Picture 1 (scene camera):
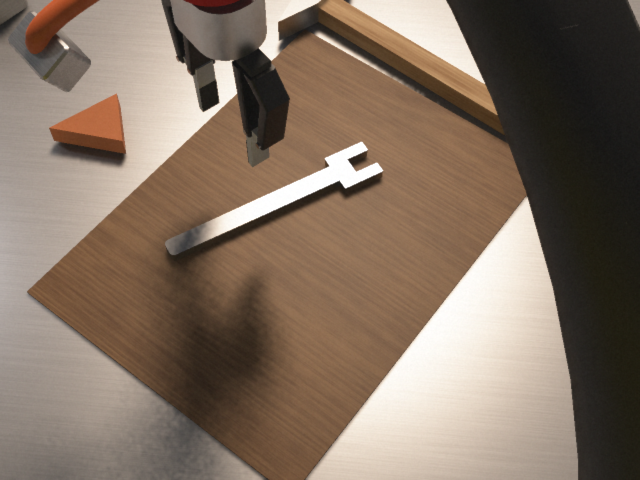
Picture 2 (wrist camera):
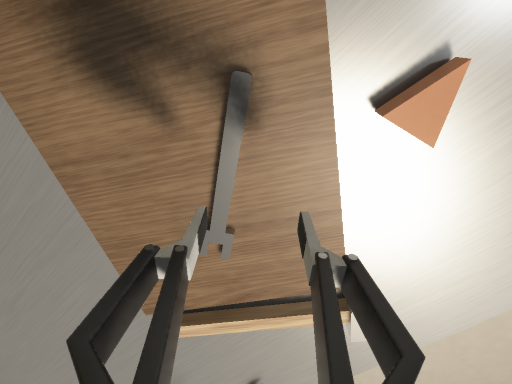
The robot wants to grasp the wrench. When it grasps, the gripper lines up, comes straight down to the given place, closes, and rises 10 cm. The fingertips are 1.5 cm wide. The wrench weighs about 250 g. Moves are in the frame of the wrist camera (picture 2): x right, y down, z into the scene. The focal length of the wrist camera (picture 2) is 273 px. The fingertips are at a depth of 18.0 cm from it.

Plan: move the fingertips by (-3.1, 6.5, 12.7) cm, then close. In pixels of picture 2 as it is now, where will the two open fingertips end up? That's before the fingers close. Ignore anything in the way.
(199, 264) and (252, 266)

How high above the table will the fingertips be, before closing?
0.6 cm

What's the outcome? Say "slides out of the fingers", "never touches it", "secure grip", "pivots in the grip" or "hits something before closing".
never touches it
